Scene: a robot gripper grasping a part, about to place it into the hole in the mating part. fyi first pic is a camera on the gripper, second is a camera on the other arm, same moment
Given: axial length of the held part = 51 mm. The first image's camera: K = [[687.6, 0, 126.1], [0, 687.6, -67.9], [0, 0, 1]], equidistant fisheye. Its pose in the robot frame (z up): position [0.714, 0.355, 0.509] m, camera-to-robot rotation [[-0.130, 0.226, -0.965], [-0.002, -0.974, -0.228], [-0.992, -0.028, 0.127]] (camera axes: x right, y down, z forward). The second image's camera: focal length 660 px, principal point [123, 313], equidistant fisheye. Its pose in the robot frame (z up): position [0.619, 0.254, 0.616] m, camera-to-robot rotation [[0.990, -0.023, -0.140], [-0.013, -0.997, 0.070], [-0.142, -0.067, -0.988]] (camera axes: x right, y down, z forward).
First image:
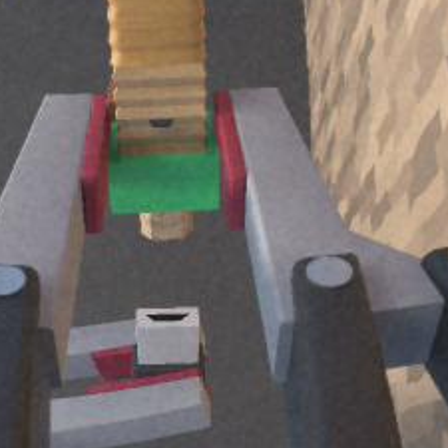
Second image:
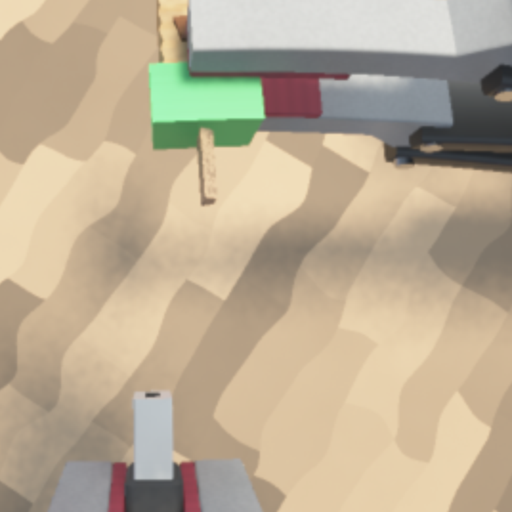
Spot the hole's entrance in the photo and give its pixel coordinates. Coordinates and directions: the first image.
[167, 317]

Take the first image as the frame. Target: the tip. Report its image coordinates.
[167, 236]

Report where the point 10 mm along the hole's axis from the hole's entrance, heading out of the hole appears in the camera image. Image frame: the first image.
[167, 283]

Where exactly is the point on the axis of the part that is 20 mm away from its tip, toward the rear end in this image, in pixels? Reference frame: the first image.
[162, 136]

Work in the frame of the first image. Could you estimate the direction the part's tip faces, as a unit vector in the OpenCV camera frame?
[0.06, 0.98, 0.19]

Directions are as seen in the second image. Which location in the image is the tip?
[209, 201]

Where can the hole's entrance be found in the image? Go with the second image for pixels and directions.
[152, 394]

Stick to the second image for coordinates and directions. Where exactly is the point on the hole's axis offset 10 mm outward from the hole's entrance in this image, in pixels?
[151, 330]

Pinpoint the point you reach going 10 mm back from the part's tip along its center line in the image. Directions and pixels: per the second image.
[205, 140]

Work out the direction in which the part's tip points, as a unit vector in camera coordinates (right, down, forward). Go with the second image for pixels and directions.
[0.05, 1.00, -0.01]

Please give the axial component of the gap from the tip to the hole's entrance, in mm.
29.9

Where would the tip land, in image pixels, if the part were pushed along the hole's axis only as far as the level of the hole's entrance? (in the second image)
[214, 393]

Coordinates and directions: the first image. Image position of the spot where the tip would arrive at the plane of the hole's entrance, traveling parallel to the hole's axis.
[168, 350]

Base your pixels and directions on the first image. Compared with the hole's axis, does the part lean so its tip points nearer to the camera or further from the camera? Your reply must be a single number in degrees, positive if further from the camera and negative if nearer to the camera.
-2

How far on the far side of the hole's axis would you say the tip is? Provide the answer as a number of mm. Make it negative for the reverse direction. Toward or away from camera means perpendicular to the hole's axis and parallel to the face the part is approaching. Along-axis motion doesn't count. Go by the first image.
-9.6

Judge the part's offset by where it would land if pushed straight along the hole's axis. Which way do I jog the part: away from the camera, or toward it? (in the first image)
away
